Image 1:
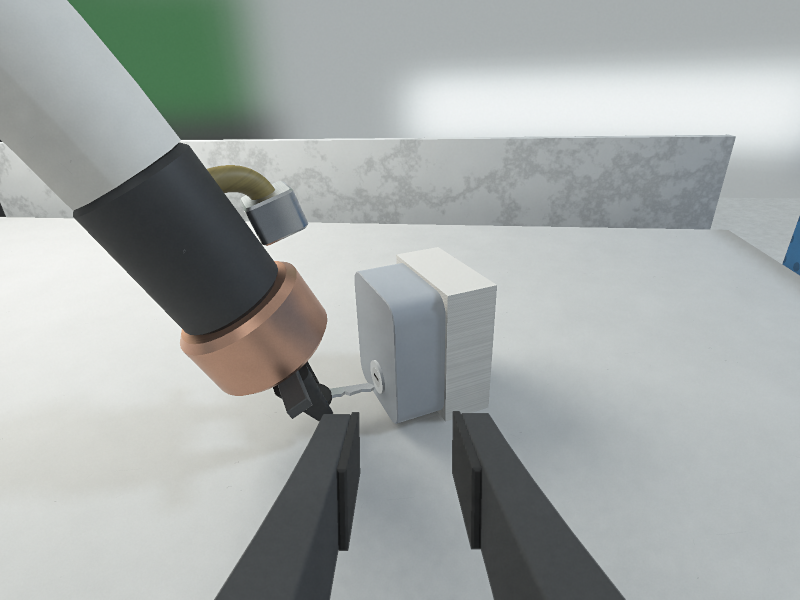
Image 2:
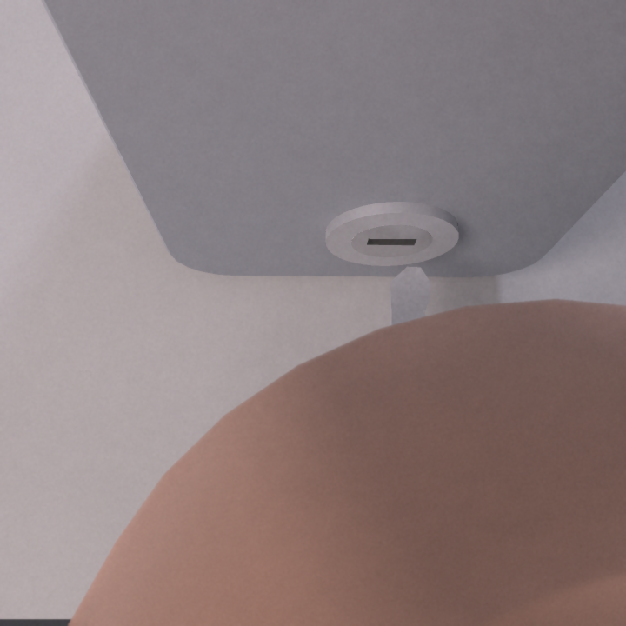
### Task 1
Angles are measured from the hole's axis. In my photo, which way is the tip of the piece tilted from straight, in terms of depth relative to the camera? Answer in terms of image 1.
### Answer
Away from the camera

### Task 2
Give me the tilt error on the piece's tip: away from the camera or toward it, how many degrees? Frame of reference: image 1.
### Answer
Away from the camera, 2°

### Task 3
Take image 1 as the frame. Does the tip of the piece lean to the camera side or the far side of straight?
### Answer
It leans to the far side, by 2°.

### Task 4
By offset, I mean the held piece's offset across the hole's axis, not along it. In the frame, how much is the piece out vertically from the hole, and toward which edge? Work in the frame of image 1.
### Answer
6.1 mm, toward the bottom edge

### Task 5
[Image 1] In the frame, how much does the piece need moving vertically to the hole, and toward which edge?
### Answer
6.1 mm, toward the top edge

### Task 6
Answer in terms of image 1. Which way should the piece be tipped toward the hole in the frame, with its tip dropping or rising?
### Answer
rising

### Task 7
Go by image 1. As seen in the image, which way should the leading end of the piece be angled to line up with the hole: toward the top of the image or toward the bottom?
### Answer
top

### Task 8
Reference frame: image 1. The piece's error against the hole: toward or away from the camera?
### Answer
Toward

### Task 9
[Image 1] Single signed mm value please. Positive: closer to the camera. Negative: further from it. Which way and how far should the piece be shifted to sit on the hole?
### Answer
-0.8

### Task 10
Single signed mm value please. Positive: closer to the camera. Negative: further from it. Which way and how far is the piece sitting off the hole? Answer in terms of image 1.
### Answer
0.8
